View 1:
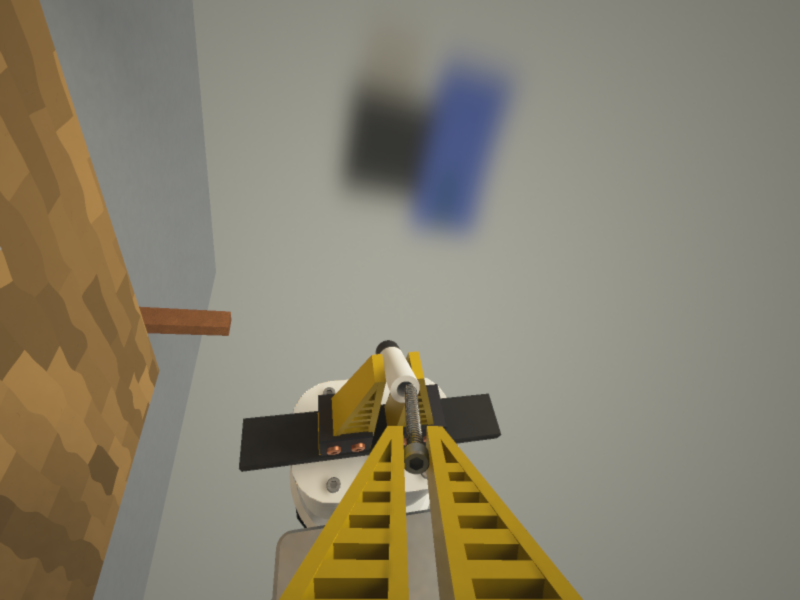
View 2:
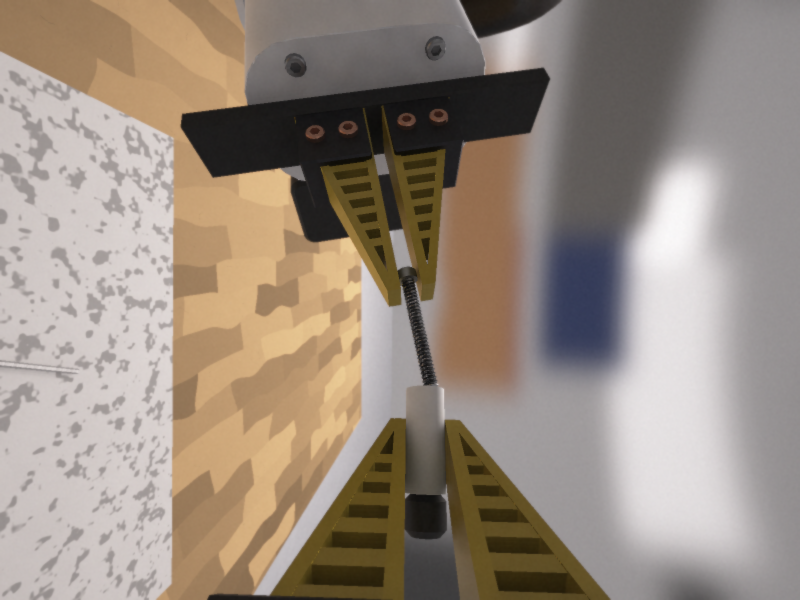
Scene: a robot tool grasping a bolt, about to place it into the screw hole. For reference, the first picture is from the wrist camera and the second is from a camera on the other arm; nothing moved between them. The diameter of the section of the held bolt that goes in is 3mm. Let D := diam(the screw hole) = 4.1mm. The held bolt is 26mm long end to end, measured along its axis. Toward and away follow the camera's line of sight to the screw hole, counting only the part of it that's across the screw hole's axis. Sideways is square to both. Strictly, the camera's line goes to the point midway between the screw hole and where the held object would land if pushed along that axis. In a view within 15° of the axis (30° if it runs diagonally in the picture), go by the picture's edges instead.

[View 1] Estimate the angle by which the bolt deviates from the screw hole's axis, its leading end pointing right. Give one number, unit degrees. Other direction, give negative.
10

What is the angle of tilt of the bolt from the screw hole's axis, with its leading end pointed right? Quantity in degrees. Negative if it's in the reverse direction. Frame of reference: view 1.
10

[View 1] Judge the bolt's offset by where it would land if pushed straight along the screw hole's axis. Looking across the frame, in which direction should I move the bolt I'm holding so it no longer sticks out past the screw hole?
To the left.

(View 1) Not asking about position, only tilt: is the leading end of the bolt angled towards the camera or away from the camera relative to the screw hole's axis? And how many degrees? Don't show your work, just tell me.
6 degrees away

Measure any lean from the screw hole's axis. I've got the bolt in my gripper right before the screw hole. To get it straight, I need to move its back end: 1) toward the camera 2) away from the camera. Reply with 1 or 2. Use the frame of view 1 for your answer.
2

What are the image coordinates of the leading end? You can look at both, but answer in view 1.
x=410, y=389

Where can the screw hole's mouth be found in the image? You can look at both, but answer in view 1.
x=405, y=389

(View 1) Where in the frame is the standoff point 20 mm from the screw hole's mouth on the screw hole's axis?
x=429, y=441

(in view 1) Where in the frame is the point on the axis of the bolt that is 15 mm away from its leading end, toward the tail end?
x=413, y=425

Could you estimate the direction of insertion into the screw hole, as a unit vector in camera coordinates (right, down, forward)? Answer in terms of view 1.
[-0.22, -0.26, 0.94]

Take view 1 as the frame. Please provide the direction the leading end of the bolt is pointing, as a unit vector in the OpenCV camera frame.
[-0.01, -0.24, 0.97]

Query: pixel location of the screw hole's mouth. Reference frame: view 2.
x=424, y=389

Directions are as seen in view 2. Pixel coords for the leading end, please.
x=431, y=387

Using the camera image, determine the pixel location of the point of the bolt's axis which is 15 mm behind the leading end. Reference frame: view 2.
x=415, y=317

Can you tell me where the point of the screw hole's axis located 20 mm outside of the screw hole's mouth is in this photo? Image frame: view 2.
x=424, y=295

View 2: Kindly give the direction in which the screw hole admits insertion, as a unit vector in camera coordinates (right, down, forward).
[-0.03, 0.91, -0.41]

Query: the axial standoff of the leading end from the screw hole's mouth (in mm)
0

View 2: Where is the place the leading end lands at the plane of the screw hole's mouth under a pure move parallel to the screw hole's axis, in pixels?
x=431, y=389

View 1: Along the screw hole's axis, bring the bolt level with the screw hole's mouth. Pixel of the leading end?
x=410, y=388

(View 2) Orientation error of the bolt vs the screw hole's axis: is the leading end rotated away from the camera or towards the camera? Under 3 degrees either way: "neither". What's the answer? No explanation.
neither
